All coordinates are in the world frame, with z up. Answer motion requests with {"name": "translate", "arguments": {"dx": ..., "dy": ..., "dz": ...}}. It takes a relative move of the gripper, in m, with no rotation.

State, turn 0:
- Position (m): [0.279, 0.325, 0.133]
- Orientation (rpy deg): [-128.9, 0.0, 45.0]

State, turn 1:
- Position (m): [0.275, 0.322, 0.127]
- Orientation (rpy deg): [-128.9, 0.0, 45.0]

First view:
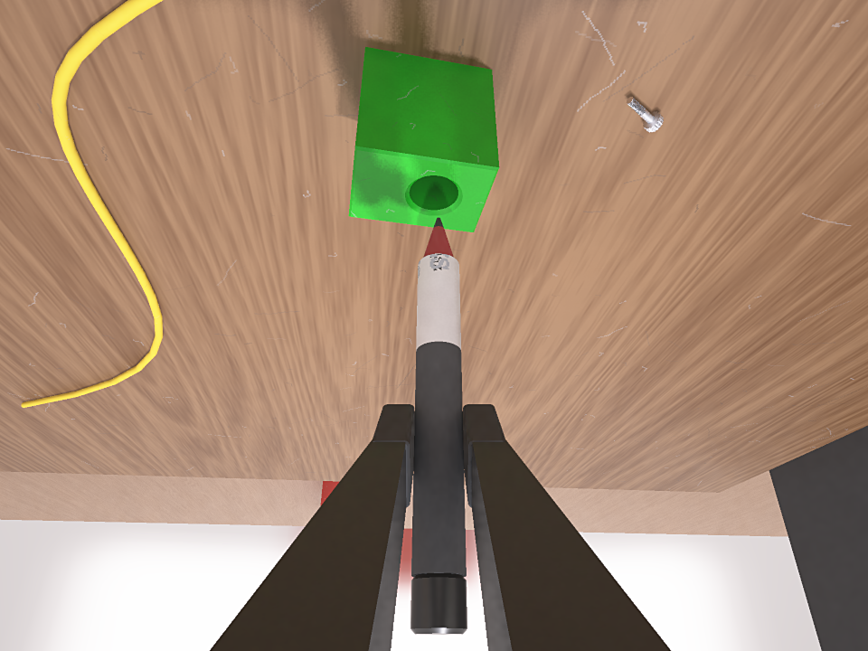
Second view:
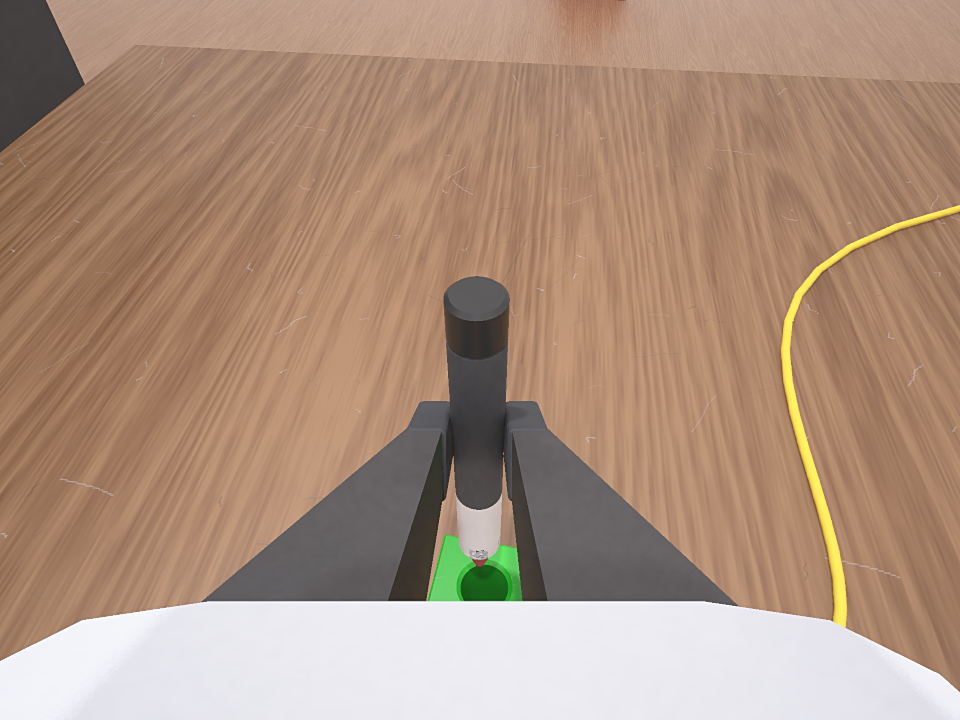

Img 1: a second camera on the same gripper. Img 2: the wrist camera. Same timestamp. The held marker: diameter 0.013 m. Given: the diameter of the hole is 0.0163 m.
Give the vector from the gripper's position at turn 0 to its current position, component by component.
[-0.004, -0.003, -0.006]
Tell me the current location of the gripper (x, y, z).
[0.275, 0.322, 0.127]
